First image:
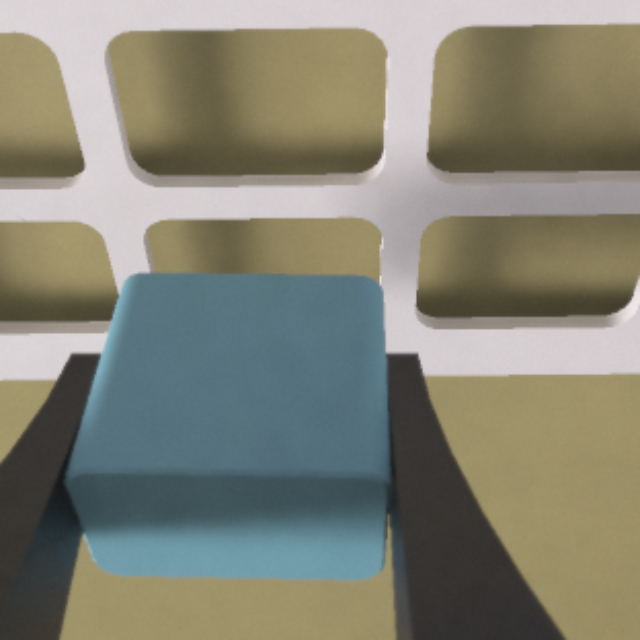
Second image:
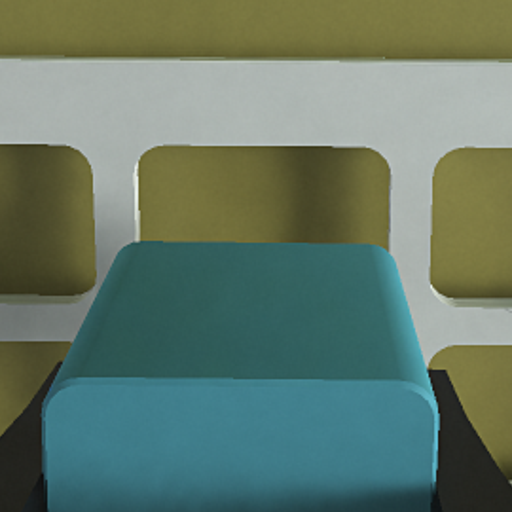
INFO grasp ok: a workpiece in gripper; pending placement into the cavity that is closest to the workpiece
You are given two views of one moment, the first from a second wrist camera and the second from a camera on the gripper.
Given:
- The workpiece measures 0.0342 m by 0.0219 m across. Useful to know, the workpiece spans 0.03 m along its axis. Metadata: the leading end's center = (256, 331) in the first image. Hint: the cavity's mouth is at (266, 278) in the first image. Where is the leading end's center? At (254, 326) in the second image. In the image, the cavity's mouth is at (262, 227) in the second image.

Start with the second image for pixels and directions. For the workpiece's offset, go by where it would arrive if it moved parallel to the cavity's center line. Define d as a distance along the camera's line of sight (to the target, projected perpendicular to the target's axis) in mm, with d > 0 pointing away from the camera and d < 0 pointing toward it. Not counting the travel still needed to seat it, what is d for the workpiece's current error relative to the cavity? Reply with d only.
6
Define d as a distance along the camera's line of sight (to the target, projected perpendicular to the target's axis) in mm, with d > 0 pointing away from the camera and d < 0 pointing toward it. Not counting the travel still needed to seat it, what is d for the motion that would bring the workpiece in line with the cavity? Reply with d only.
-6
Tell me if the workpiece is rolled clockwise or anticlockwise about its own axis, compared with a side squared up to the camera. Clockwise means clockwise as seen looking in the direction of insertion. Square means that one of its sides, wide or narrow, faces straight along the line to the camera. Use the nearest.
anticlockwise
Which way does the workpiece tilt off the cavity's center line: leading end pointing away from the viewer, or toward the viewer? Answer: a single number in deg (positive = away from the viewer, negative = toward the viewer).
0
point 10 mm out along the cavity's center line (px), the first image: (262, 323)
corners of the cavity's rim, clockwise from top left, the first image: (138, 219), (383, 217), (379, 330), (163, 332)
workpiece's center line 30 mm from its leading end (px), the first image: (233, 526)
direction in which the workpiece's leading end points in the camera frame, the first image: [0.02, -0.68, 0.73]
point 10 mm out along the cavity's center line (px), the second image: (258, 256)
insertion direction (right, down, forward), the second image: [0.01, -0.16, 0.99]
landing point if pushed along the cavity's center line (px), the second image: (262, 266)
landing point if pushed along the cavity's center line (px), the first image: (263, 249)
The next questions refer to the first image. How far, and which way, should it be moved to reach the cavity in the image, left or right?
1 mm right
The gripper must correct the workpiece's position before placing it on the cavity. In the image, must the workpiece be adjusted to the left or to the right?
To the right
